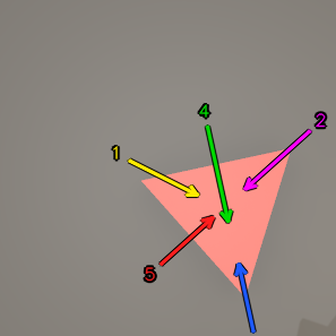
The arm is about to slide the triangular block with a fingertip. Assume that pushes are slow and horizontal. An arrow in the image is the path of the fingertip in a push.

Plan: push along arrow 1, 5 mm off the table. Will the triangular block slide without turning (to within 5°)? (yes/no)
no
